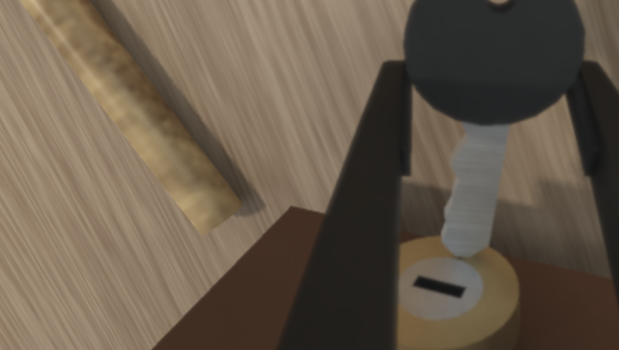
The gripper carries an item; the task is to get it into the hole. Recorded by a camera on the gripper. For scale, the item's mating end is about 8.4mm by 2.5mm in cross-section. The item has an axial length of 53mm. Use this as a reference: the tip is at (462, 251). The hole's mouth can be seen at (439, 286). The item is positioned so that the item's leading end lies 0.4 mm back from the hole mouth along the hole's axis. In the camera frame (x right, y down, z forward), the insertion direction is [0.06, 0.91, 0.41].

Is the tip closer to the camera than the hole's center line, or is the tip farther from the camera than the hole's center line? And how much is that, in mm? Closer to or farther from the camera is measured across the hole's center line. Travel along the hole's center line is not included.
Farther, 8.0 mm

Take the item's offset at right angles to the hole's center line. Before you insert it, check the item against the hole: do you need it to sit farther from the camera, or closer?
Closer

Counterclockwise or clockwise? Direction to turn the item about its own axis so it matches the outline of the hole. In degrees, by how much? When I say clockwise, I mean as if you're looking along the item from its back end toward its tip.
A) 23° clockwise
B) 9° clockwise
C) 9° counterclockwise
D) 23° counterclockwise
A

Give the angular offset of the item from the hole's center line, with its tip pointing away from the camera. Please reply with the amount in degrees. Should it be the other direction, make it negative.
4

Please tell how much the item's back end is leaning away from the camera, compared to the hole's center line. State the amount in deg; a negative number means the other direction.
-4

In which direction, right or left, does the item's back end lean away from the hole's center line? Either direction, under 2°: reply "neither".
Right

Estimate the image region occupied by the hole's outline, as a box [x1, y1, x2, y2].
[411, 275, 466, 298]

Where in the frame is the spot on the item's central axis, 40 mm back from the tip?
(492, 47)

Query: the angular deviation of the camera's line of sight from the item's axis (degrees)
47°

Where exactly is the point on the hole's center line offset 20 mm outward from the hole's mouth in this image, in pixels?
(432, 184)

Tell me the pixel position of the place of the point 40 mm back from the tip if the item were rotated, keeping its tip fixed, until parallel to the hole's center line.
(452, 38)

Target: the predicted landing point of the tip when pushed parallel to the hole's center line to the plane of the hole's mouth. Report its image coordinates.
(462, 253)
